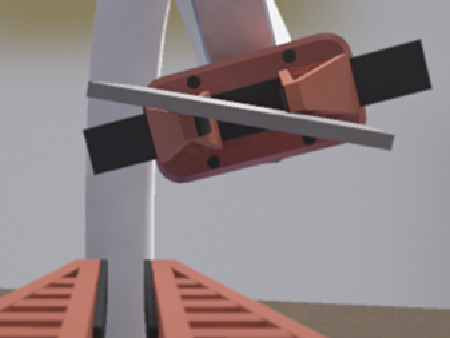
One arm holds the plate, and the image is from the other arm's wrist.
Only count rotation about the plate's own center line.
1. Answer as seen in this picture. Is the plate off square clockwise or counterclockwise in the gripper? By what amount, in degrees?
24.7 degrees clockwise

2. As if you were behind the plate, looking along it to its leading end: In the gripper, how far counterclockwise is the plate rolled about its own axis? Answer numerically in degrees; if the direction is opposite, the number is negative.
24.7

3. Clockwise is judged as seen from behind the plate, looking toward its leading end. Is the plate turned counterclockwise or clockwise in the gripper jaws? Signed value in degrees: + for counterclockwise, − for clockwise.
24.7

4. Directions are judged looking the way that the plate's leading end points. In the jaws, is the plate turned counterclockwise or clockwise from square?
Counterclockwise
